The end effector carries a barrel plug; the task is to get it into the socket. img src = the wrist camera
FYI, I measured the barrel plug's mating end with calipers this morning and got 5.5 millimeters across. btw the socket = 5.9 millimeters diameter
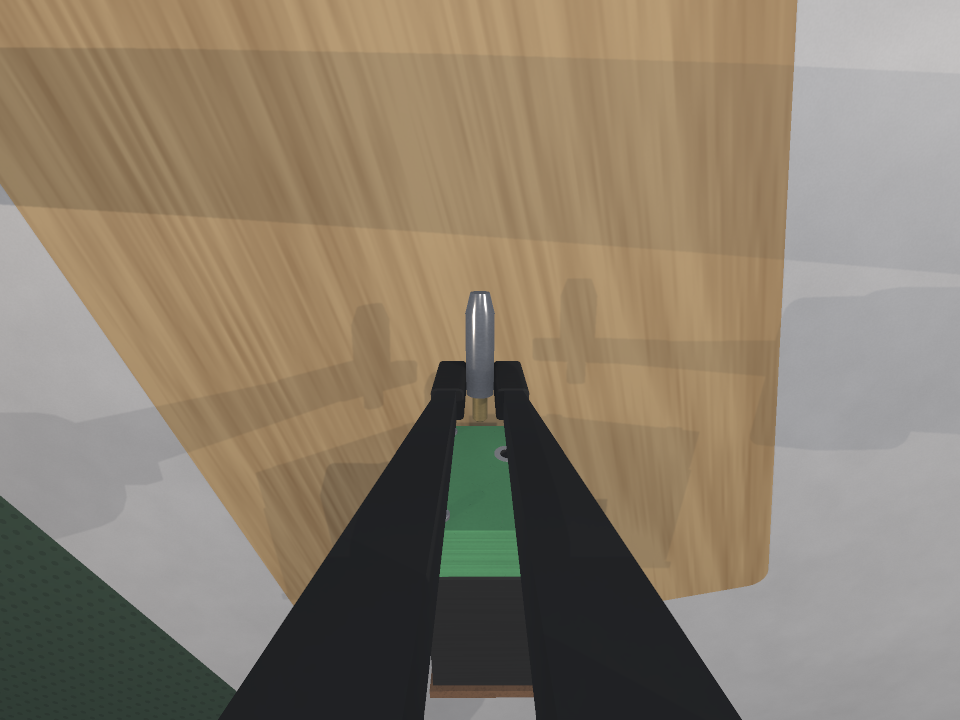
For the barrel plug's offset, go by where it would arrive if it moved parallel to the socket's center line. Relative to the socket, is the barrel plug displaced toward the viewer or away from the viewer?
Toward the viewer

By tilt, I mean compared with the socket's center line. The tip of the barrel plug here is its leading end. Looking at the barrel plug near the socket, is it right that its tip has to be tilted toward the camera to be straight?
No

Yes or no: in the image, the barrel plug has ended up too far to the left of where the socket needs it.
Yes

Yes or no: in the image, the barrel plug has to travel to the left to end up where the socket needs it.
No
